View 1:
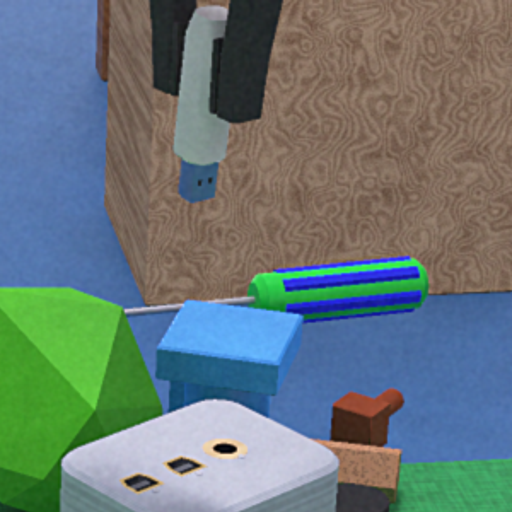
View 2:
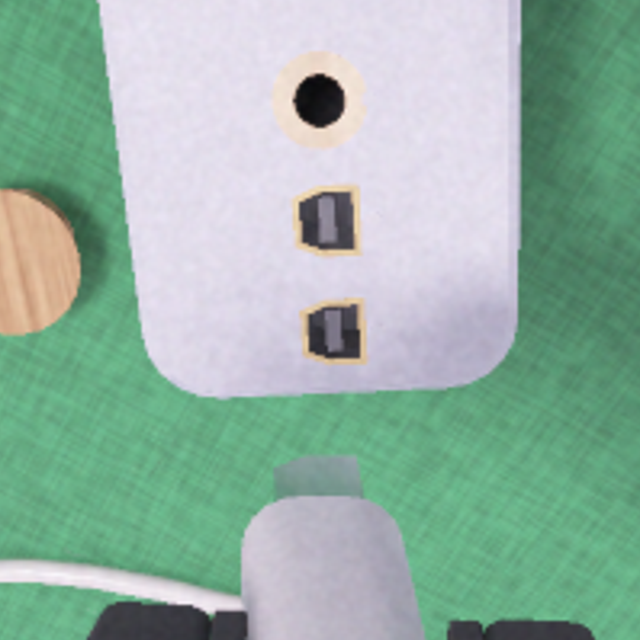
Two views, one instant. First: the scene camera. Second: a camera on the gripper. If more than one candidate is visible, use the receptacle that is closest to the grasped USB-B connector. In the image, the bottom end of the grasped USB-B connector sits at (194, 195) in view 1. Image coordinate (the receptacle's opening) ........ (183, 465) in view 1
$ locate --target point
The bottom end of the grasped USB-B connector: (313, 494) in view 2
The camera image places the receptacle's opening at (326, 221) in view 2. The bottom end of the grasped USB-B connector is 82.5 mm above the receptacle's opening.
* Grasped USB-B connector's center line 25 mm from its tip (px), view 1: (204, 109)
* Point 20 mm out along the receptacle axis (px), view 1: (186, 402)
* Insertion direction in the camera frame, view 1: [0.00, 0.89, 0.45]
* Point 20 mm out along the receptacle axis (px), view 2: (323, 265)
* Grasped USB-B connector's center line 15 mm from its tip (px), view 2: (323, 578)
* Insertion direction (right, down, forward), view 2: [0.01, -0.49, 0.87]
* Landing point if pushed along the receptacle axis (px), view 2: (333, 231)
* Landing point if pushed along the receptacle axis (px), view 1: (181, 467)
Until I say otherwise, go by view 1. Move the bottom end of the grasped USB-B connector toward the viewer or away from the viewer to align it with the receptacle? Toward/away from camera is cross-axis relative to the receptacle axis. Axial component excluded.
Away
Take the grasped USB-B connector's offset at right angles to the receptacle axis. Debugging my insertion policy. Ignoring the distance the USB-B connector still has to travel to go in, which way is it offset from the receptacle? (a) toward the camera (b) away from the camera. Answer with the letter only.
a
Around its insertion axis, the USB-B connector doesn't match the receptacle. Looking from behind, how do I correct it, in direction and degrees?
Counter-clockwise by 6°
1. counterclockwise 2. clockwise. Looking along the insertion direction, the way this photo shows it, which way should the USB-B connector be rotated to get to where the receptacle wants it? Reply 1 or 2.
1
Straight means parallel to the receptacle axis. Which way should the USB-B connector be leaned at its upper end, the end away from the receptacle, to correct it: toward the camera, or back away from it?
Back away from it
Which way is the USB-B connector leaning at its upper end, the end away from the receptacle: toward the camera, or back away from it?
Toward the camera
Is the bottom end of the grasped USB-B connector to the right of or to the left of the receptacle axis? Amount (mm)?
0.5 mm left
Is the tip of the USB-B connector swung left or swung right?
It's swung left.
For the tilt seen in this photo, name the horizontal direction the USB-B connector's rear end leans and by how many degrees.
Right, 3°
